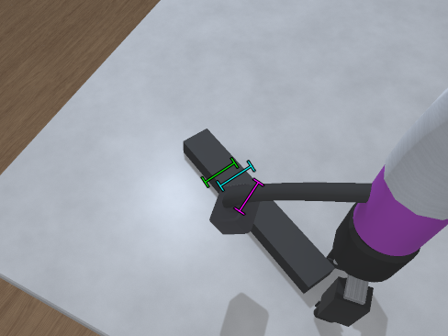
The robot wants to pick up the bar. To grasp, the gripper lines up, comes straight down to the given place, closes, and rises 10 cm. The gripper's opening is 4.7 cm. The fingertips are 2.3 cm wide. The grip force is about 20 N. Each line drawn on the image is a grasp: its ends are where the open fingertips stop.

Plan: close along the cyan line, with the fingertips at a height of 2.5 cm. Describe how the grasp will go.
The fingers miss it, and close on air.
